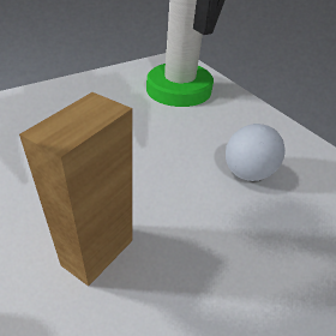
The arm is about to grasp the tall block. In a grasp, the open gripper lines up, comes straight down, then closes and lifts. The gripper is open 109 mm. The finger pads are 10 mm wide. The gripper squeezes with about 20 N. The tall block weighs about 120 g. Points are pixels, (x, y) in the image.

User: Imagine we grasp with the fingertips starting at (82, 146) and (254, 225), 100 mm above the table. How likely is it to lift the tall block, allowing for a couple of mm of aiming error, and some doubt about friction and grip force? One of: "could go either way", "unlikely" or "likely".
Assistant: unlikely
